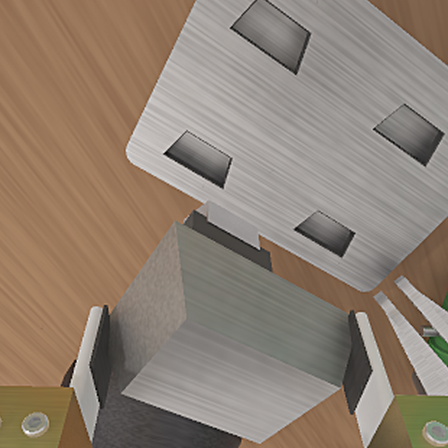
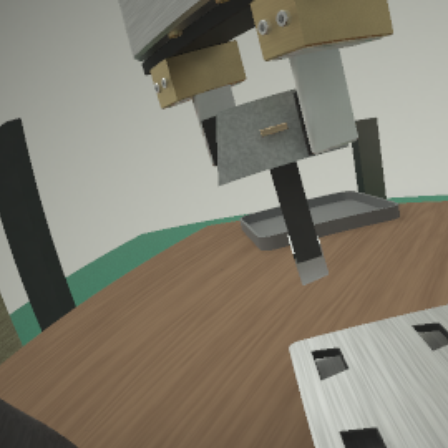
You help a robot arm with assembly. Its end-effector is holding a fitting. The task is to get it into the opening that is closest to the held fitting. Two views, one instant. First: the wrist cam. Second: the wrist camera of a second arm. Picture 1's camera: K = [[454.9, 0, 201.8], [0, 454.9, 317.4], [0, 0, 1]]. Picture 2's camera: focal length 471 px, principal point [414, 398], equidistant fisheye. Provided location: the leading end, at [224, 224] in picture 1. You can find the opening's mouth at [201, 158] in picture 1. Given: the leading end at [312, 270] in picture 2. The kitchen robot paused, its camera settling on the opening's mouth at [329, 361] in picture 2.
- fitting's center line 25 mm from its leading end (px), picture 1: [226, 275]
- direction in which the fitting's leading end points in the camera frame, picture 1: [0.02, -0.71, 0.70]
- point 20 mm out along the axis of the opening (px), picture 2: [320, 318]
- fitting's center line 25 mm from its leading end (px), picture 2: [293, 205]
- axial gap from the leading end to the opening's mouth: 43.4 mm
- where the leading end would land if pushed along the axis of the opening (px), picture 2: [333, 372]
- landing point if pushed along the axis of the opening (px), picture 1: [222, 172]
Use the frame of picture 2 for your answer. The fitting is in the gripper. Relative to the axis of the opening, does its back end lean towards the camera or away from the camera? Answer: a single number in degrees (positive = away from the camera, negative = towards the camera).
-4.0
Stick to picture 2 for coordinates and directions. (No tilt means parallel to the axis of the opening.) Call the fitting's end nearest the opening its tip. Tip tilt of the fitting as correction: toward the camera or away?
As correction, the tip should be tilted 4.0° toward the camera.
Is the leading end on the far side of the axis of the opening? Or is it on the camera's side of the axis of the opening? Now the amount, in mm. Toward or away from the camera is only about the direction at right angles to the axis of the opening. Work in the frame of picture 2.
9.7 mm to the camera's side
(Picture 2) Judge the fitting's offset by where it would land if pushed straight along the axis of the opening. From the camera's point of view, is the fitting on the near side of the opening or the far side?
The near side.
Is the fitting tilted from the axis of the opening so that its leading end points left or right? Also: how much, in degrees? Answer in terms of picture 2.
5.2 degrees right
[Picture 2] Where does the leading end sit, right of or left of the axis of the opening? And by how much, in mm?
0.5 mm right
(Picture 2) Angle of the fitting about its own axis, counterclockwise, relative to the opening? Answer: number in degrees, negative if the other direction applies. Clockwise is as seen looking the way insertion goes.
-2.2
